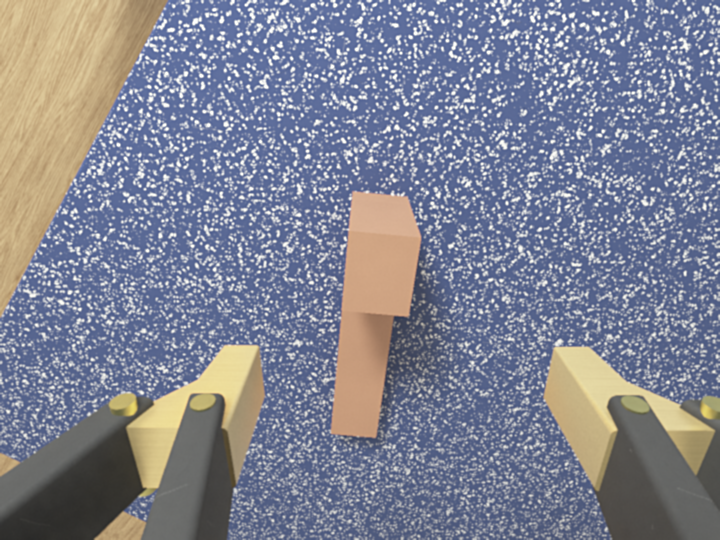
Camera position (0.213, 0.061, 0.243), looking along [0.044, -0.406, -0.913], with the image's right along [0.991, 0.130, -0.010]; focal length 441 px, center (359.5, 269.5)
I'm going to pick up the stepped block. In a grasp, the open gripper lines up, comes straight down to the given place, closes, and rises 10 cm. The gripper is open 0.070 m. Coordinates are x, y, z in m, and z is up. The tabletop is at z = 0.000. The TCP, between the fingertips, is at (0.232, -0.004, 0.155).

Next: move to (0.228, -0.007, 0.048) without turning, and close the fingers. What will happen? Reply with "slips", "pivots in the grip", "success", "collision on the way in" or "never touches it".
success
